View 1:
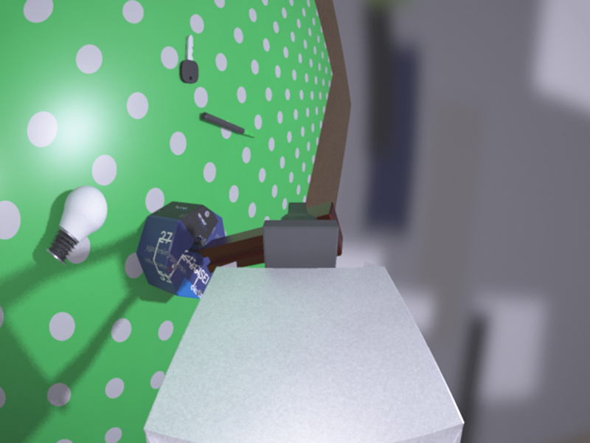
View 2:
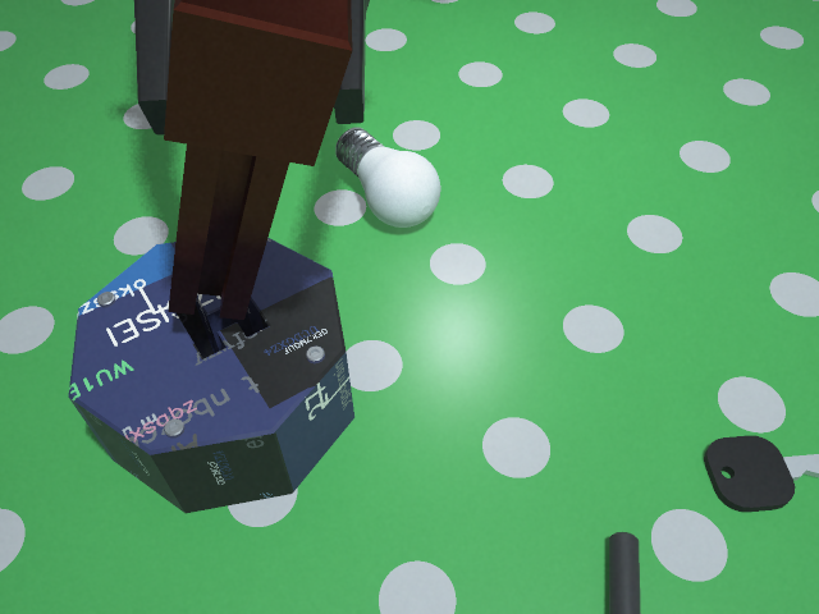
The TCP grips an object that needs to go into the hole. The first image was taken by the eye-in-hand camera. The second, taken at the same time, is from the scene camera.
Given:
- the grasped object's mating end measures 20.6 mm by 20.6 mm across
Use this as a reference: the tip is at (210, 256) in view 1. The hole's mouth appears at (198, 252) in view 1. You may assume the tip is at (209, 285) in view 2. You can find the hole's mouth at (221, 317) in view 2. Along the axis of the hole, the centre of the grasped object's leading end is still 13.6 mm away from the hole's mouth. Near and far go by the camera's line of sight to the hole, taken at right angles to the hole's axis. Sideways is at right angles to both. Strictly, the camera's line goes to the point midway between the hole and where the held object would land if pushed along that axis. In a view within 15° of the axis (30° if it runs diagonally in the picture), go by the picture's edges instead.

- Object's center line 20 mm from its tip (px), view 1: (230, 251)
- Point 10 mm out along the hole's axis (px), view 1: (207, 254)
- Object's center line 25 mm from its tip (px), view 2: (219, 235)
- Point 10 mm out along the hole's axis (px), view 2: (214, 296)
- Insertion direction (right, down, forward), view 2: [0.01, 0.63, 0.78]
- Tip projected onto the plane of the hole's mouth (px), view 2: (219, 315)
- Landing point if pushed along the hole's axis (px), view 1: (197, 253)

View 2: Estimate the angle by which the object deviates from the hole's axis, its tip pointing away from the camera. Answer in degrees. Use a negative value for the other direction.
15

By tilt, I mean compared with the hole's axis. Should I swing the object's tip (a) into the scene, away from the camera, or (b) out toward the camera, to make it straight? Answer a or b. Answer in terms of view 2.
b

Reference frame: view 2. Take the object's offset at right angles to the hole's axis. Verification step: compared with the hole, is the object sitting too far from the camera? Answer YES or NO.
YES

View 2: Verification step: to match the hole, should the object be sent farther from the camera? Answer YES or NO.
NO

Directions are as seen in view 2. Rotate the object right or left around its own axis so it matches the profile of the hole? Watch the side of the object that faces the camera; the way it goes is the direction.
Right

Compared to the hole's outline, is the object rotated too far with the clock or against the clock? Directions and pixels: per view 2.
with

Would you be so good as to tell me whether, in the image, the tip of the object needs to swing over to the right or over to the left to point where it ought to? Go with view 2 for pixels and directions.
It needs to swing 15° over to the right.

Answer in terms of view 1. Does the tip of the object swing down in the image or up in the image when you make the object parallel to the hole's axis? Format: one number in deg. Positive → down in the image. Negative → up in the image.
-20
